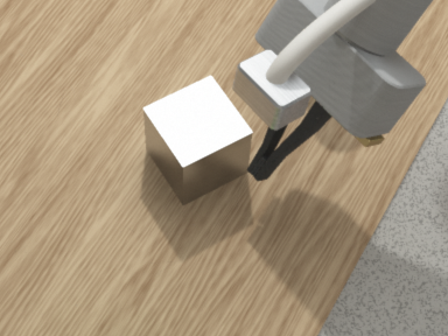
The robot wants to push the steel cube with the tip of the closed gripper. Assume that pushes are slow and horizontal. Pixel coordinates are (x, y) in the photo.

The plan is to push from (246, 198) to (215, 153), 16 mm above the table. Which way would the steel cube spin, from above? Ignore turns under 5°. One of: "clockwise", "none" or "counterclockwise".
counterclockwise
